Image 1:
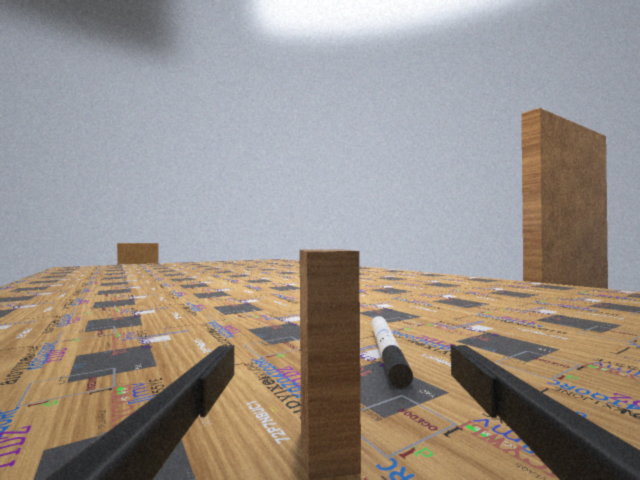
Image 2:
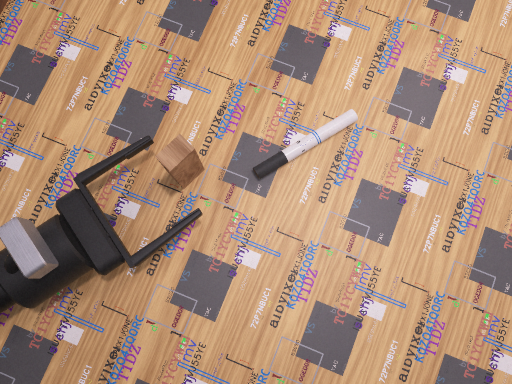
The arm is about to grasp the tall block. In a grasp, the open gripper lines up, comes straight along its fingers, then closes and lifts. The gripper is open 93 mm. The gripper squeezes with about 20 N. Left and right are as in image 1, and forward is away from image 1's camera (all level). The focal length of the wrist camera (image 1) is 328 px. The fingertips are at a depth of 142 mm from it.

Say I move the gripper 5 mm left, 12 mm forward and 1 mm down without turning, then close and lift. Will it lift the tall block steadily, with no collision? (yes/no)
yes

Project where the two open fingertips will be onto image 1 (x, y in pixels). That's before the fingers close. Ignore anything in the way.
(231, 352) and (429, 352)

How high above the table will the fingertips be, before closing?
46 mm

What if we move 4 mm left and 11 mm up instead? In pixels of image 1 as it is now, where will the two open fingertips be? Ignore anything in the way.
(224, 334) and (440, 334)

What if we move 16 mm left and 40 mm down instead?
(197, 451) and (412, 452)

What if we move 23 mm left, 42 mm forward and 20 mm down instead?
(212, 368) and (378, 368)
